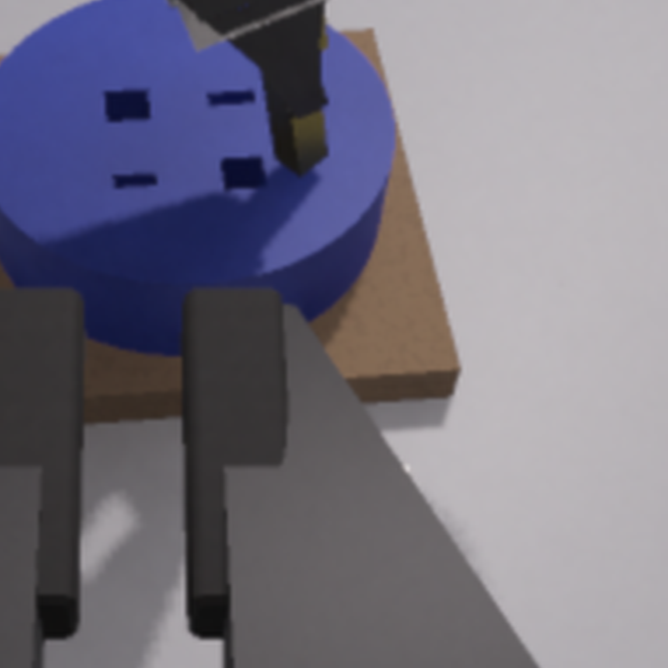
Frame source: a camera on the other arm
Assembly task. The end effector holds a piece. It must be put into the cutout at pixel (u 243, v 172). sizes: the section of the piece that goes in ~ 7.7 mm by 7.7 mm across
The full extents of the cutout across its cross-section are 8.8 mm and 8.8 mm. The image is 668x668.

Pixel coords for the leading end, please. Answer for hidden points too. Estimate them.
(301, 159)
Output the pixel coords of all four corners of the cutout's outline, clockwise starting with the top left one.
(219, 158), (262, 155), (268, 187), (224, 190)
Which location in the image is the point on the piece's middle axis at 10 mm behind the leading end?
(296, 123)
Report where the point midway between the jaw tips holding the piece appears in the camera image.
(292, 61)
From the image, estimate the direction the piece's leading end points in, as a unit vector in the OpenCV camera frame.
[0.20, 0.53, 0.82]
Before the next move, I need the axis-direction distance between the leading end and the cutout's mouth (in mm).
2.2 mm
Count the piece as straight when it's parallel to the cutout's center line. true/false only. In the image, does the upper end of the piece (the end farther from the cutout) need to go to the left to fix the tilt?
false
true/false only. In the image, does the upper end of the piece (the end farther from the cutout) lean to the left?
true
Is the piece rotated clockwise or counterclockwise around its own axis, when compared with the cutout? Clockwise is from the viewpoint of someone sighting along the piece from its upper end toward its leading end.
Counterclockwise
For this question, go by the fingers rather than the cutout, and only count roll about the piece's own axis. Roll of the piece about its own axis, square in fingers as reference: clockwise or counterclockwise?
Counterclockwise
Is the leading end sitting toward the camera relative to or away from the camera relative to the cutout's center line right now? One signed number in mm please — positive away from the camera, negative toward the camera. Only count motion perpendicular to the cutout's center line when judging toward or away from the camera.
2.7
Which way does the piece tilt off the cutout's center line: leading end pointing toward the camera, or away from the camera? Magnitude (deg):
Away, 2°
